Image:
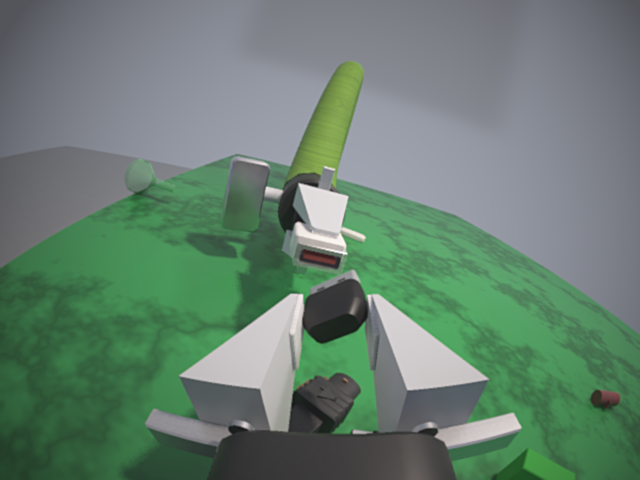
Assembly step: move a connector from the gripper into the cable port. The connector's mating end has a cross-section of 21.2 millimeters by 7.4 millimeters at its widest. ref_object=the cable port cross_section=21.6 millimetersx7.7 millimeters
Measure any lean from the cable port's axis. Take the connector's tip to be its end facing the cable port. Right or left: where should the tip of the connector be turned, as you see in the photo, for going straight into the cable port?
left
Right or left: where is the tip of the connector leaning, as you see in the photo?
right
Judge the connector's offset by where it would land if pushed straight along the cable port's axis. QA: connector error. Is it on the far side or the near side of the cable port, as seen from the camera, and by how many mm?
Far side, 1.3 mm
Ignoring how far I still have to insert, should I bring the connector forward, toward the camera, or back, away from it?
I should bring it forward.
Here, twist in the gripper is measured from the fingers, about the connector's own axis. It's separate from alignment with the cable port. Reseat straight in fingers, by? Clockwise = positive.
+26.6°
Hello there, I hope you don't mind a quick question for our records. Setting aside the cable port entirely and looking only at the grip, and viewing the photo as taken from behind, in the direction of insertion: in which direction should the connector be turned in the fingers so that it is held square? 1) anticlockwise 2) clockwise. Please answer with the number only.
2
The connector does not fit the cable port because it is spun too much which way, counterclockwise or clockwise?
counterclockwise
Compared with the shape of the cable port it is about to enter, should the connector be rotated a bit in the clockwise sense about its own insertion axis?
Yes
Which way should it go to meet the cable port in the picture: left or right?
Left
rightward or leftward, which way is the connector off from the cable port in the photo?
rightward
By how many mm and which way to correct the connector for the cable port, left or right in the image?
3.8 mm left
